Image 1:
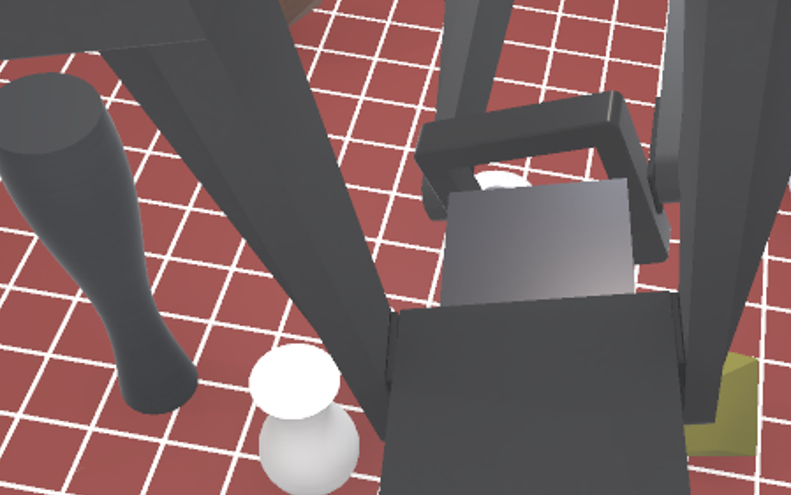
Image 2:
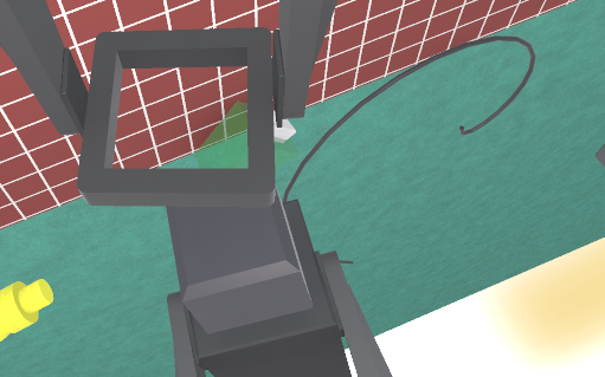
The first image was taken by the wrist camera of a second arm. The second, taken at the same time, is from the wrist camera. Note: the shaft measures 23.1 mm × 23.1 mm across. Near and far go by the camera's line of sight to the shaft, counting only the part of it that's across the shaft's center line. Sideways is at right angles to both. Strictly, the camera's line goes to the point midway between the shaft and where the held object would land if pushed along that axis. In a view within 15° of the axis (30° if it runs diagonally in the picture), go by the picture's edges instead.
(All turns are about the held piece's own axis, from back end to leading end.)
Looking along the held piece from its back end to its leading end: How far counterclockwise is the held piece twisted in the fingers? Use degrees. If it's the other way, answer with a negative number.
-4

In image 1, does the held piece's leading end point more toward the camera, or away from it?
Toward

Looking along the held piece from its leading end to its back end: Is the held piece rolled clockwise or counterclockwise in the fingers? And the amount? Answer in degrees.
4 deg counterclockwise

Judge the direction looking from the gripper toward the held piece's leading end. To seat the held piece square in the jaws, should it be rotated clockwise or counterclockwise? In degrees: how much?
4 deg counterclockwise

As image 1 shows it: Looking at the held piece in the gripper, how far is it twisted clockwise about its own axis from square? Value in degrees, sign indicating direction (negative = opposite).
-4
